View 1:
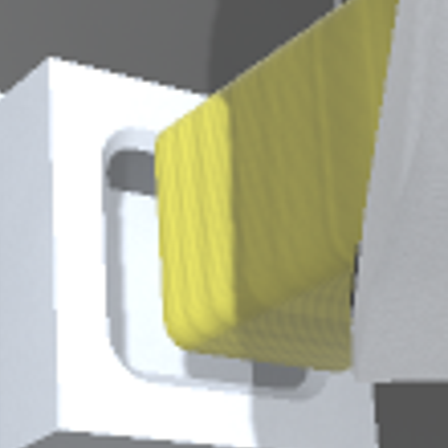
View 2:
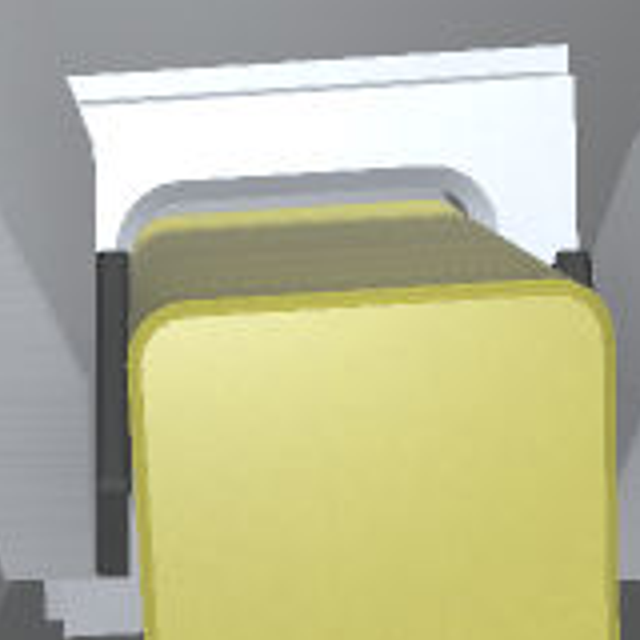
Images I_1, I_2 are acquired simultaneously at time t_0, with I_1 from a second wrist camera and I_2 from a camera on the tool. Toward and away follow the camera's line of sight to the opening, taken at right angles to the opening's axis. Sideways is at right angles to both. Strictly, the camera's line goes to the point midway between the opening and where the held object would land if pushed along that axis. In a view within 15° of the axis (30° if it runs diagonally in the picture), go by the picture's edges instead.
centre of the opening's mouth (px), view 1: (218, 264)
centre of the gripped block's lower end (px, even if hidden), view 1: (253, 253)
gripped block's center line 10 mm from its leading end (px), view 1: (308, 222)
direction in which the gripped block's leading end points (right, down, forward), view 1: [-0.59, 0.32, 0.74]
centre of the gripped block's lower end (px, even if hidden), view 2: (305, 375)
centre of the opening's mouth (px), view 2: (311, 364)
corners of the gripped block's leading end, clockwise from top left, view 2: (138, 227), (458, 206), (467, 520), (157, 538)
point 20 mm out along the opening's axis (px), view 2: (332, 403)
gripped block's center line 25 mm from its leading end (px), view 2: (330, 430)
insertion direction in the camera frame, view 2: [0.01, -0.23, 0.97]
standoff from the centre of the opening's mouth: 7 mm
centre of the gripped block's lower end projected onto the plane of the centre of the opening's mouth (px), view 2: (299, 362)
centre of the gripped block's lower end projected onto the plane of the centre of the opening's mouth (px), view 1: (217, 272)
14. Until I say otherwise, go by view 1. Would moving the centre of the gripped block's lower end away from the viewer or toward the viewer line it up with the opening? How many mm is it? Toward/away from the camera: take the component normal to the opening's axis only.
1 mm away
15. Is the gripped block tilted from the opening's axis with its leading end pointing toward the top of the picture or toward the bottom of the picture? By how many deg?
0.1° up
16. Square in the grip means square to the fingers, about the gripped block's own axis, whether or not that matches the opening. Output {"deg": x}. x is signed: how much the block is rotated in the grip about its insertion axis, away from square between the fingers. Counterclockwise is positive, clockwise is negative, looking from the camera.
{"deg": 3.6}
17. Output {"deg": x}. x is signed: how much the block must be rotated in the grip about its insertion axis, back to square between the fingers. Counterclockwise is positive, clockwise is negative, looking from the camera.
{"deg": -3.6}
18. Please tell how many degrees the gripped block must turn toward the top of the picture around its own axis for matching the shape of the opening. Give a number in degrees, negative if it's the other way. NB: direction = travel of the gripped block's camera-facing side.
0.0
